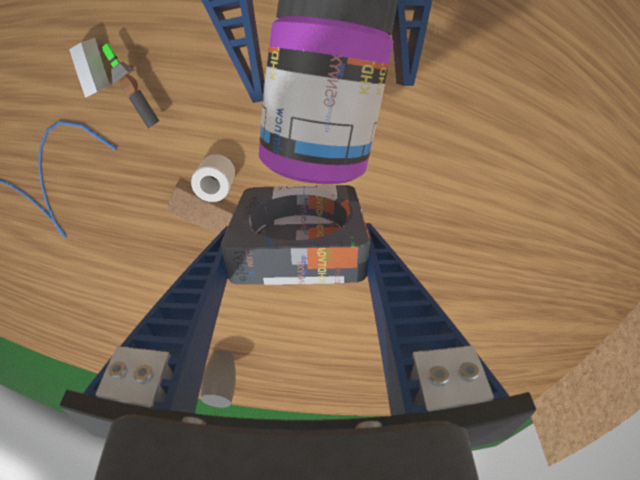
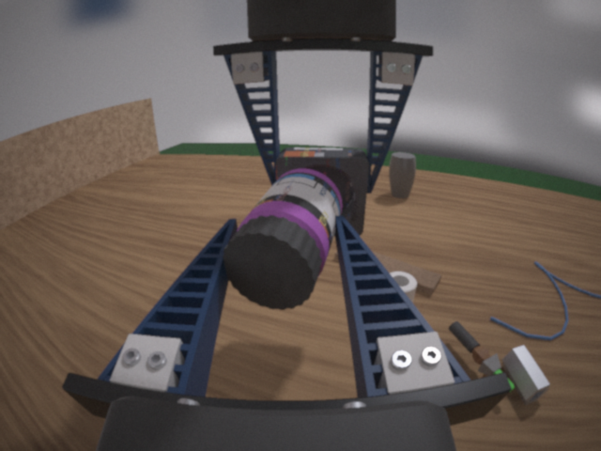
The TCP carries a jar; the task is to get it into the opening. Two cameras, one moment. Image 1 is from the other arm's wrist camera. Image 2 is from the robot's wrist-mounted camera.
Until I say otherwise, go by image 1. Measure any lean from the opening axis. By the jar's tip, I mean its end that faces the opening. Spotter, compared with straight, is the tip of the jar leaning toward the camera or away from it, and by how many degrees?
Away from the camera, 2°
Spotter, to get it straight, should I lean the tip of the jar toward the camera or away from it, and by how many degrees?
Toward the camera, 2°
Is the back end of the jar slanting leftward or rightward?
It slants rightward.
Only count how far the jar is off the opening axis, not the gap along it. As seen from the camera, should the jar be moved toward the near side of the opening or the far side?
far
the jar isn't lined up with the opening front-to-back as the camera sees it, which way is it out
forward, toward the camera
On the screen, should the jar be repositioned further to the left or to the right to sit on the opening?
It should be repositioned further to the left.
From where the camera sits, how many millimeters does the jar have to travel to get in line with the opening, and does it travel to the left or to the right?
5.9 mm, to the left
